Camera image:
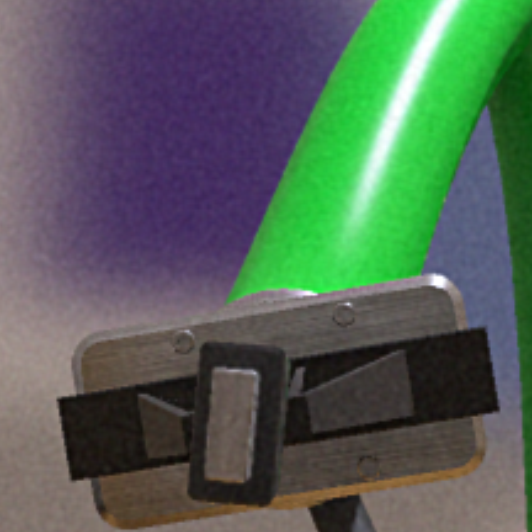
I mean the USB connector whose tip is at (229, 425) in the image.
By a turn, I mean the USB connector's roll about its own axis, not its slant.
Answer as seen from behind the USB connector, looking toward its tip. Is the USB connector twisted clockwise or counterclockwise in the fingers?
counterclockwise

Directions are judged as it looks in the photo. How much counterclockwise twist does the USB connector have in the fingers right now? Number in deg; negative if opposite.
-14

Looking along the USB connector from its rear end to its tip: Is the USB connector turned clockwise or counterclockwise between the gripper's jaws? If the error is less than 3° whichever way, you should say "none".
counterclockwise

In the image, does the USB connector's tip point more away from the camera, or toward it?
toward
